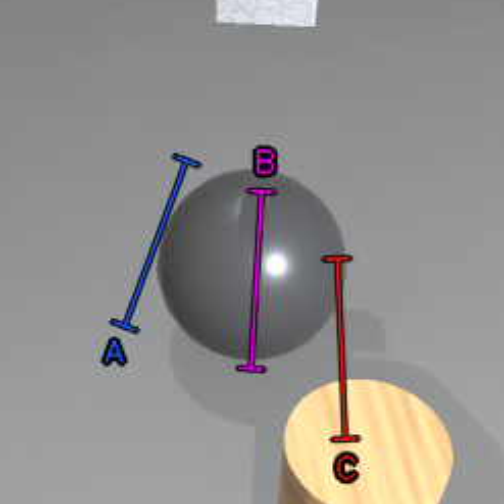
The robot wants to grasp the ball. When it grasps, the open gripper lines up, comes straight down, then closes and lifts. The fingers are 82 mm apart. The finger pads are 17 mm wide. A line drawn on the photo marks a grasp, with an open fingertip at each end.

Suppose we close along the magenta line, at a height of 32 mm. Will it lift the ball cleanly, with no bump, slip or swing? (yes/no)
yes
